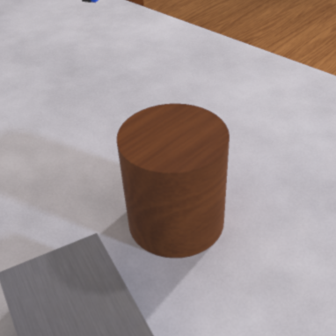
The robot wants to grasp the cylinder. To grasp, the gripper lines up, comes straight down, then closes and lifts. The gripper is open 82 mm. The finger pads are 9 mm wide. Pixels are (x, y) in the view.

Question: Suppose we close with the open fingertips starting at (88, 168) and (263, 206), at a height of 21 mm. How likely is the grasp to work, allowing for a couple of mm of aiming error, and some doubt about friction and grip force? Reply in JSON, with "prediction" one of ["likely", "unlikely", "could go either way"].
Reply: {"prediction": "likely"}
